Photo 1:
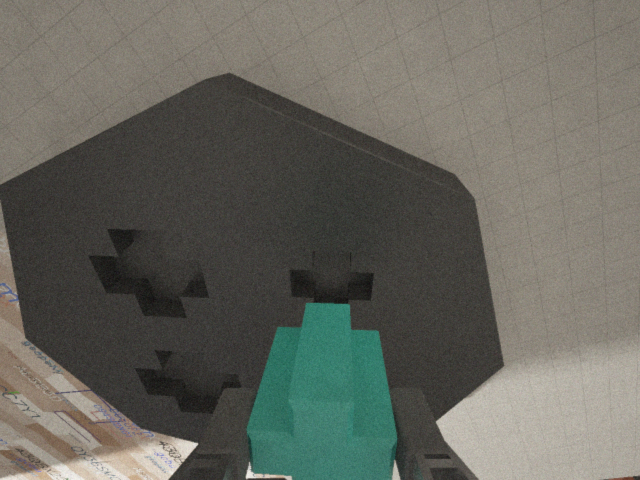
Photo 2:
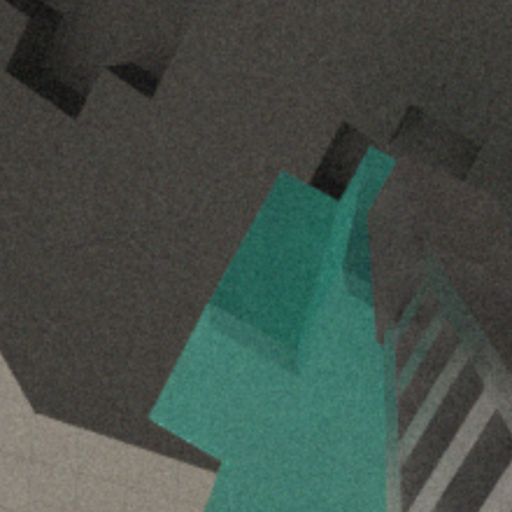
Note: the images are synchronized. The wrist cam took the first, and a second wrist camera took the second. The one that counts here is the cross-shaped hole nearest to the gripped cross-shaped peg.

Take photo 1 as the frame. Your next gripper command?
Swing the gripped cross-shaped peg's tail end 11° away from the camera, pivoting on its leading end. Then push it straight in.
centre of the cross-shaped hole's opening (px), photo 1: (331,285)
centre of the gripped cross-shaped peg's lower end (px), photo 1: (327,343)
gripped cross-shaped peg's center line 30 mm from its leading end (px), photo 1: (322,429)
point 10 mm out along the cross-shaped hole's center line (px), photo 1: (329,303)
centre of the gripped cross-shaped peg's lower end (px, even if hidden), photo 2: (360,261)
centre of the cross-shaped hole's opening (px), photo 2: (401,204)
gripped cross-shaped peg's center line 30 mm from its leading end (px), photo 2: (335,401)
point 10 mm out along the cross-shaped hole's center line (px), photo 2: (389,221)
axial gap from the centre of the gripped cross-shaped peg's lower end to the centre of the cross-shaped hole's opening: 28.4 mm
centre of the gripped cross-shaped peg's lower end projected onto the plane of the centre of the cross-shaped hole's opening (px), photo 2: (400,204)
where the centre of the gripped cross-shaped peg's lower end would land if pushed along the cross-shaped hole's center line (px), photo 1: (331,285)
